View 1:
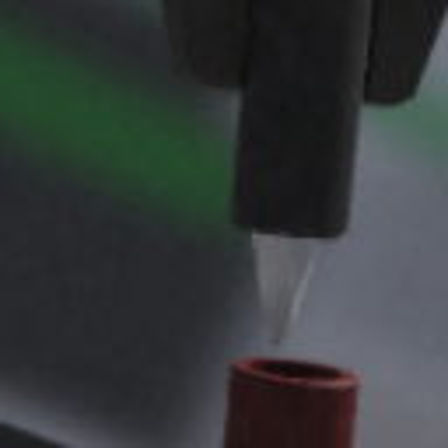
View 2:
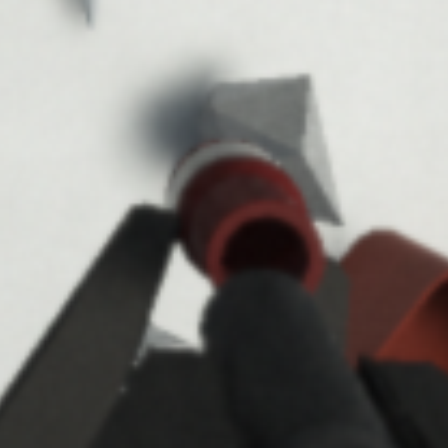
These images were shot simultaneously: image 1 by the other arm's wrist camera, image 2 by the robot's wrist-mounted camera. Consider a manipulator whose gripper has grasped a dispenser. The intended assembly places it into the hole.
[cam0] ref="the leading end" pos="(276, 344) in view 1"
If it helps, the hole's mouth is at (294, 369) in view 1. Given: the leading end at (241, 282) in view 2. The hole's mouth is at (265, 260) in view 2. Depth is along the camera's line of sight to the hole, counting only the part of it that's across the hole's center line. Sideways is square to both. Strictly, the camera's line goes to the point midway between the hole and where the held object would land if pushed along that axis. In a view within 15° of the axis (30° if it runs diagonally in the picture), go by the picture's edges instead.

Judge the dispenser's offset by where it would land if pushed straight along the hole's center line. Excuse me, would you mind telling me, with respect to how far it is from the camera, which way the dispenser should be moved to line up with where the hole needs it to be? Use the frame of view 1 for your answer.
Farther from the camera
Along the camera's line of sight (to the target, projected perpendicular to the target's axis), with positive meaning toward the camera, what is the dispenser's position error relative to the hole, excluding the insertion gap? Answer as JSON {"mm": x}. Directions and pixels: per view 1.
{"mm": 3.8}
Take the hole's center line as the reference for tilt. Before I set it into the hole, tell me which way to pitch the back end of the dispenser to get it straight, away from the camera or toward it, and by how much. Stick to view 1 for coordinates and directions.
Away from the camera by 3.2°
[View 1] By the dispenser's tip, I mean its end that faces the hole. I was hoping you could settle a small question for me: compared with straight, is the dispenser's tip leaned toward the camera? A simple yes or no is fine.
No
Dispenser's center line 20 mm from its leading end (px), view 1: (290, 200)
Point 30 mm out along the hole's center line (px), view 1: (313, 159)
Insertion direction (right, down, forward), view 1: [-0.08, 1.00, 0.05]
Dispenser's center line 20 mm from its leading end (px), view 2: (263, 339)
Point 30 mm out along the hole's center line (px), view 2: (311, 332)
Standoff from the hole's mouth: 3.9 mm
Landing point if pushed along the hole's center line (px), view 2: (237, 273)
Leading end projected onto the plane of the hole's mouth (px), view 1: (274, 372)
